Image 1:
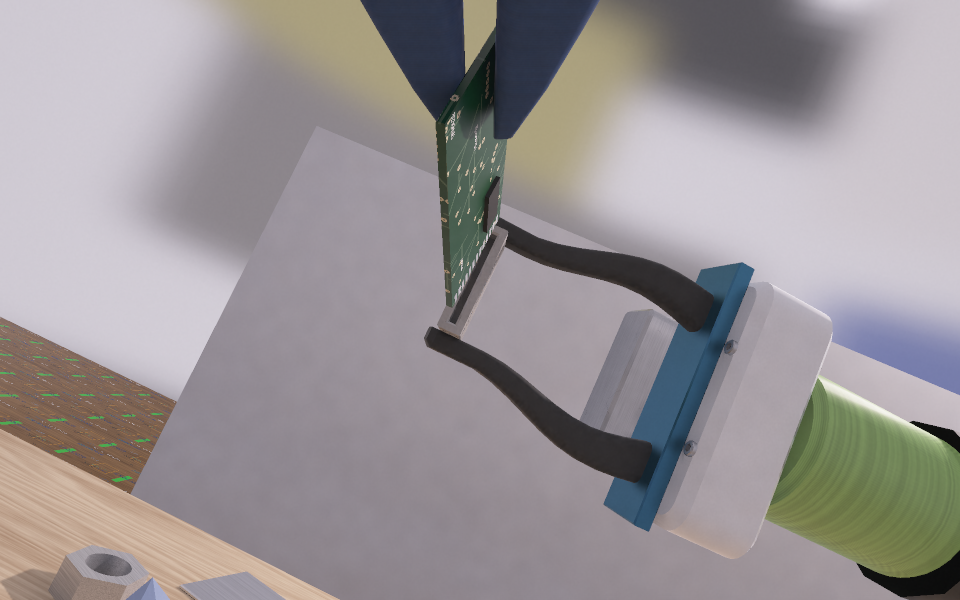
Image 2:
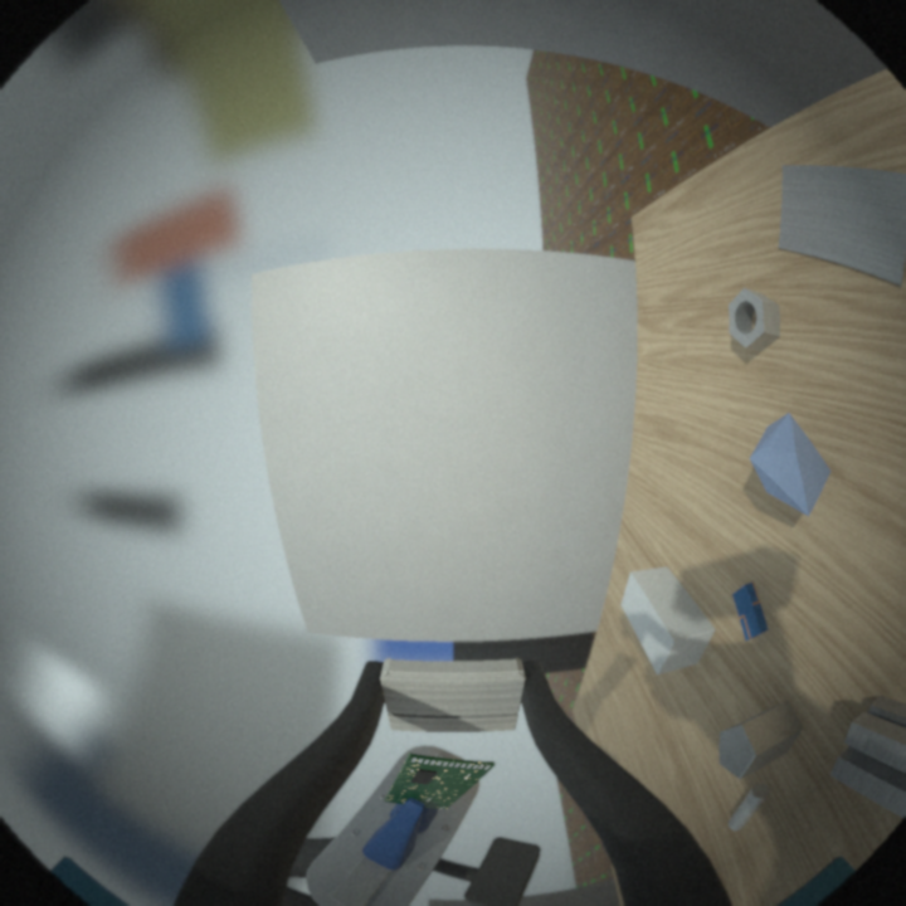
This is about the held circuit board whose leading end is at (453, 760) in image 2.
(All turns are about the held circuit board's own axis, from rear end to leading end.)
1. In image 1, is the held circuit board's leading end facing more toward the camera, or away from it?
away
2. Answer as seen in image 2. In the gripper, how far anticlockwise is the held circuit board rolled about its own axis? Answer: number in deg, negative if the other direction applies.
+25
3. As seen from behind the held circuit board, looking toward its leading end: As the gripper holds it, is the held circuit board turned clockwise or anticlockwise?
clockwise
